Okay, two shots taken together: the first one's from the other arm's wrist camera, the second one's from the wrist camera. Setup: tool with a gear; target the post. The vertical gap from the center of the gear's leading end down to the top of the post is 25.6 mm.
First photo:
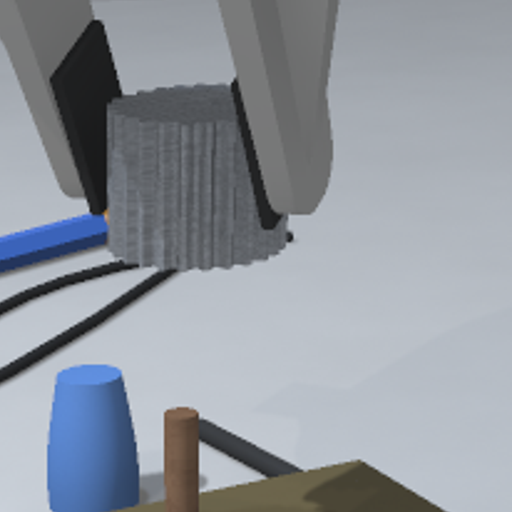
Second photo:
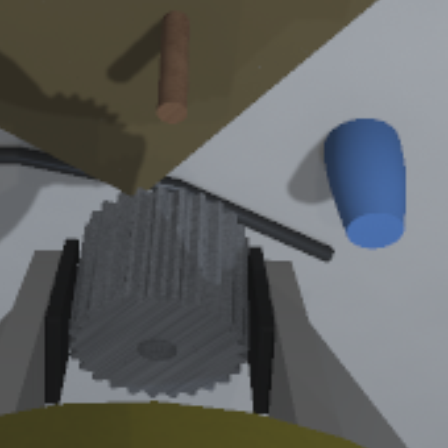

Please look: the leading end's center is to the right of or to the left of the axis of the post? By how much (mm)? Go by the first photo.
right, 2.7 mm
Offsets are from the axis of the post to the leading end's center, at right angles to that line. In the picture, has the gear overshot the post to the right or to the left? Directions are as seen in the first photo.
It has overshot to the right.
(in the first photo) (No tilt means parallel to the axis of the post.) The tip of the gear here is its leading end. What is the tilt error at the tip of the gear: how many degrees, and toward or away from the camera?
2° away from the camera
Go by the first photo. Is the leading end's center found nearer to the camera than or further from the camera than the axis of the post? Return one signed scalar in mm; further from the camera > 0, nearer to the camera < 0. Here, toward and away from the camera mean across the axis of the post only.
4.8
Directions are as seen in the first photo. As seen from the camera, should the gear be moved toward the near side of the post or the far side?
near
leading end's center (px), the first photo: [196, 245]
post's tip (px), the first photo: [180, 413]
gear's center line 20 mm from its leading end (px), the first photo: [198, 111]
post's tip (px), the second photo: [172, 112]
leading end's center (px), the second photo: [166, 241]
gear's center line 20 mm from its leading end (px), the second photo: [157, 343]
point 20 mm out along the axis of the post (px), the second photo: [168, 195]
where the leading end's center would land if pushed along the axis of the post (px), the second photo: [170, 133]
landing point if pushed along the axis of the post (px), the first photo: [197, 402]
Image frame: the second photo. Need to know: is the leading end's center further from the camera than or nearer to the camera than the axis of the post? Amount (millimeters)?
further, 5.5 mm
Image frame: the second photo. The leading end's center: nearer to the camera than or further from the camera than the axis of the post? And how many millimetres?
further, 5.5 mm
